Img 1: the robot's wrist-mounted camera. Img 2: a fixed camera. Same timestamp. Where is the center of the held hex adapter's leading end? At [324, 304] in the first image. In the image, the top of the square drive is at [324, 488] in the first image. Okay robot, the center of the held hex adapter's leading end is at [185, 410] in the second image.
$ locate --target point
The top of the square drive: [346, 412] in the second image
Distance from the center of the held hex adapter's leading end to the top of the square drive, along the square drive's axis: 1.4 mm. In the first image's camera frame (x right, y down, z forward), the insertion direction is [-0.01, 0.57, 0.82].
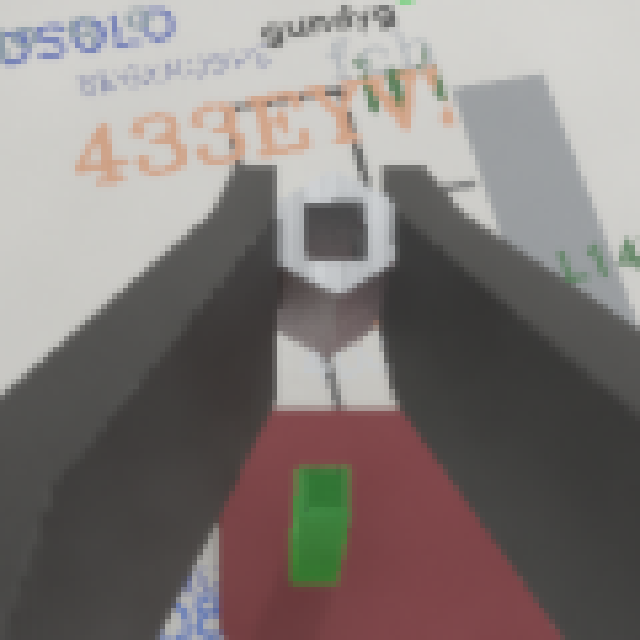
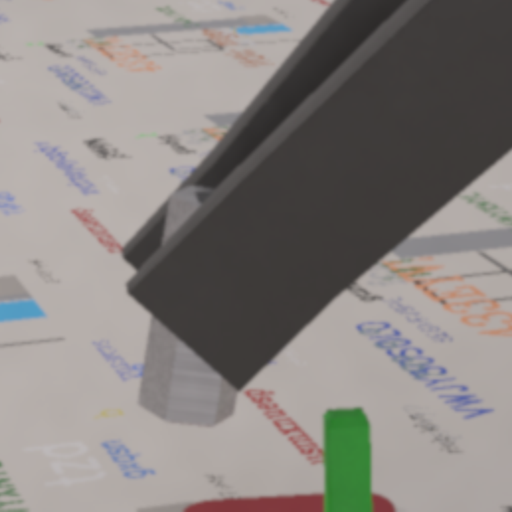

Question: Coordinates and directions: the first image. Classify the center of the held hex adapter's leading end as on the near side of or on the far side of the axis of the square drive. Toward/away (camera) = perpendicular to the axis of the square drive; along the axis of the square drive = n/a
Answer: far side

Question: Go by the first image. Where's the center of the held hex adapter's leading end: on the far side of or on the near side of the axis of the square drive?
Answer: far side
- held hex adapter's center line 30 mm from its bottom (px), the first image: [335, 235]
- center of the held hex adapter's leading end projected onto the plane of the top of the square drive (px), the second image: [185, 419]

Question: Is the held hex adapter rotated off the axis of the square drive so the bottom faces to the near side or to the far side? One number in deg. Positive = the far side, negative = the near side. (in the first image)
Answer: 10.4

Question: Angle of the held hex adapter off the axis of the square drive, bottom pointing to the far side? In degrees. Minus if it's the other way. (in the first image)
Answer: 10.4
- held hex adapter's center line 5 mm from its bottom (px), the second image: [190, 377]
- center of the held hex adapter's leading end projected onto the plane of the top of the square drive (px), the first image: [324, 309]
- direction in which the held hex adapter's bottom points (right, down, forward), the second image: [-0.16, 0.97, 0.17]
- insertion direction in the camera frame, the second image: [0.02, 0.98, 0.18]
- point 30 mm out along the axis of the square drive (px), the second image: [342, 211]

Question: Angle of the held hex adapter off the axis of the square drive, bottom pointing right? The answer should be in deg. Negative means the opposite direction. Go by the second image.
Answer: -10.4

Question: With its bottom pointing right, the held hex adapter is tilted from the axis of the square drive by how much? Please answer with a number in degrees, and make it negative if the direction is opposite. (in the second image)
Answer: -10.4

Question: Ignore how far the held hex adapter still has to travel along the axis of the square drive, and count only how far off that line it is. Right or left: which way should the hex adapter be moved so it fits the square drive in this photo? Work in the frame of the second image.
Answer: right
